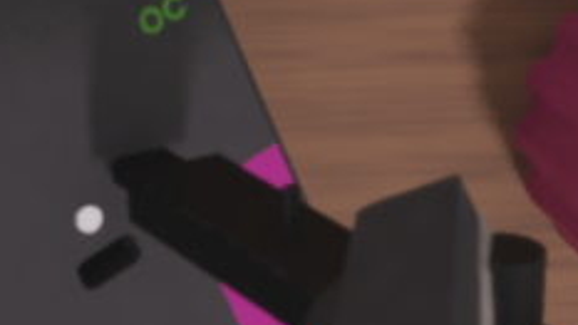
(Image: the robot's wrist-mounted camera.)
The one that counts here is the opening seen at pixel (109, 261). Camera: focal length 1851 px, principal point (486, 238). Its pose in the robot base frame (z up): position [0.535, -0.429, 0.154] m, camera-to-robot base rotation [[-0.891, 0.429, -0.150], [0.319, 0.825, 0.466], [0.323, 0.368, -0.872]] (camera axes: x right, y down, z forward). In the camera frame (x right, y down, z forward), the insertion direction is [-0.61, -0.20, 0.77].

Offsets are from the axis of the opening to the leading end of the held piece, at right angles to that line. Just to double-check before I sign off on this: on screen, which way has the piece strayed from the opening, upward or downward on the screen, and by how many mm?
Upward, 7.8 mm
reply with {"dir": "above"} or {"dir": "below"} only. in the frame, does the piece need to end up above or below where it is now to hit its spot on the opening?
{"dir": "below"}
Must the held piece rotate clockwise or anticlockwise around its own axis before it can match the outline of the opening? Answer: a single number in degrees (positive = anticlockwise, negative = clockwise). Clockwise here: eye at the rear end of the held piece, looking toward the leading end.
20
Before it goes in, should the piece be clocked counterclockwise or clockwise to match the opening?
counterclockwise
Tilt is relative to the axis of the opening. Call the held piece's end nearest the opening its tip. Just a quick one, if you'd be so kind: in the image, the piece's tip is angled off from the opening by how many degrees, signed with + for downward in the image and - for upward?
-7°
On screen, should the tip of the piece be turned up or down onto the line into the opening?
down
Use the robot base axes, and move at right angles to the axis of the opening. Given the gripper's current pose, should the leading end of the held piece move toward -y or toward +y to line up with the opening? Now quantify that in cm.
0.58 cm +y
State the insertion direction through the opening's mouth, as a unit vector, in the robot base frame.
[0.34, 0.00, -0.94]
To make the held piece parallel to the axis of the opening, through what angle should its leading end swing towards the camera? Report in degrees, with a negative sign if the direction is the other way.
-6
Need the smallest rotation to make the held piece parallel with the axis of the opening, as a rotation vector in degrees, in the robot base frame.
[8, -2, 3]
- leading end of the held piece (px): (140, 165)
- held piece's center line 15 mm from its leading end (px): (243, 229)
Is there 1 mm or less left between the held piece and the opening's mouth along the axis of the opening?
yes
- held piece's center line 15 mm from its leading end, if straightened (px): (237, 201)
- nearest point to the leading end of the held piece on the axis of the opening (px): (114, 264)
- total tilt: 9°
